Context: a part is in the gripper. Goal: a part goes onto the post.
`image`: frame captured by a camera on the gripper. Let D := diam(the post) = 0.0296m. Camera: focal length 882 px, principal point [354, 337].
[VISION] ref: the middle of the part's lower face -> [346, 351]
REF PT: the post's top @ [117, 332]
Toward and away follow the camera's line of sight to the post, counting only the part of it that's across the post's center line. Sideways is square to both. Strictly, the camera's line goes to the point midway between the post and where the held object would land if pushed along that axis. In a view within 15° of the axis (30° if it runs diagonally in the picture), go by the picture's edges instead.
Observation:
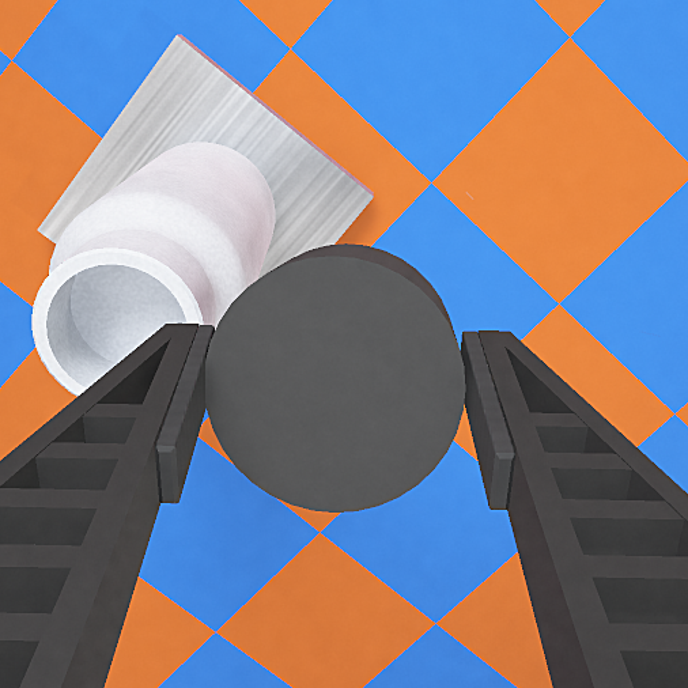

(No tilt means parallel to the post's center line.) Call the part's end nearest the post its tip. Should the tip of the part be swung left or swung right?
It should be swung left.
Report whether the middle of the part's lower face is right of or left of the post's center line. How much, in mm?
37.2 mm right
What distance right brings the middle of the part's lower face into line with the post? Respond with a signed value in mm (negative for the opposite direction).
-37.2
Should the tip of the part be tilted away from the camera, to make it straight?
No
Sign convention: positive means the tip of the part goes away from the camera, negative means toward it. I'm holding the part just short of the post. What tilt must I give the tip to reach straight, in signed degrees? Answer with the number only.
-8
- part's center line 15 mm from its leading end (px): [340, 369]
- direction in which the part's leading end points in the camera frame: [0.06, -0.17, 0.98]
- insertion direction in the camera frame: [-0.01, -0.34, 0.94]
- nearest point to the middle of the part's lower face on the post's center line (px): [108, 345]
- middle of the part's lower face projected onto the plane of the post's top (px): [346, 338]
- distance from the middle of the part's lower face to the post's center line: 39.4 mm
